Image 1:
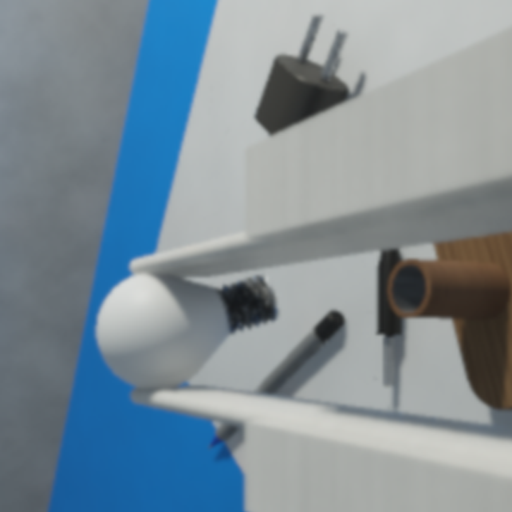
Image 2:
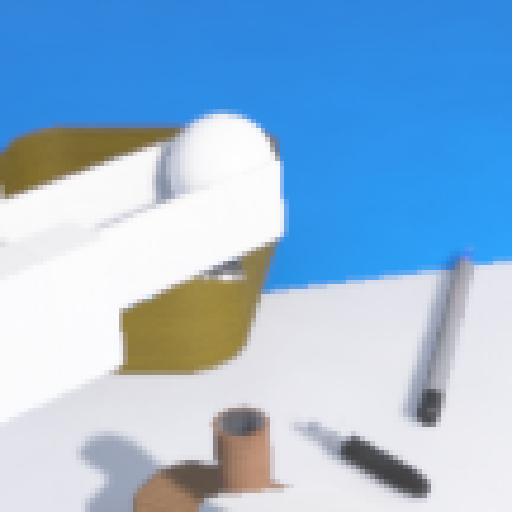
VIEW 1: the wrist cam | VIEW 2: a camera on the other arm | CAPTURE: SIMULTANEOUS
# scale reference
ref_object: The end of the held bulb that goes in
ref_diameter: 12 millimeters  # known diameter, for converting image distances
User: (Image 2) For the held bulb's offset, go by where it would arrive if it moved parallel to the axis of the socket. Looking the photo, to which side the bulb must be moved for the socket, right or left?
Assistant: Right

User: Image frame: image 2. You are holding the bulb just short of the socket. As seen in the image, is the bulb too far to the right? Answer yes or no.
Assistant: No

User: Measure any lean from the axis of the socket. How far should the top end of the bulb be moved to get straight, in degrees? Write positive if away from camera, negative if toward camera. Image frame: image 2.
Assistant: -25°

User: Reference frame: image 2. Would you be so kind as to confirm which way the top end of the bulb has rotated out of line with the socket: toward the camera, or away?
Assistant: Away

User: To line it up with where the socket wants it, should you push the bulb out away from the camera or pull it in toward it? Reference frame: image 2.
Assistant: Pull in

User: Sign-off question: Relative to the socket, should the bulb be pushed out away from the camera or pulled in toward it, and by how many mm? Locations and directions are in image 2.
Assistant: In toward the camera, 2.1 mm
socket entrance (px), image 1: (408, 288)
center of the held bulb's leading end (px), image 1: (269, 297)
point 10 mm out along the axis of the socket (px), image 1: (377, 287)
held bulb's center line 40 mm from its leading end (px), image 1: (103, 347)
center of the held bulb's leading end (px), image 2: (222, 276)
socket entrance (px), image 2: (241, 422)
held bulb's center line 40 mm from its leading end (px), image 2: (221, 118)
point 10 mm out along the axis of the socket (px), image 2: (239, 390)
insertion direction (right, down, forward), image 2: [0.04, 0.91, 0.41]
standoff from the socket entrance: 42.3 mm
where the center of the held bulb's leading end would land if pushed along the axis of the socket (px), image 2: (231, 418)
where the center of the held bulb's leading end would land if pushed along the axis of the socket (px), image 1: (410, 300)

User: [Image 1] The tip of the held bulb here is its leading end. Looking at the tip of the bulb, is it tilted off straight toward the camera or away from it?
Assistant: Toward

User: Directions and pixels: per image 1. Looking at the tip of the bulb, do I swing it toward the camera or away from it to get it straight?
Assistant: Away
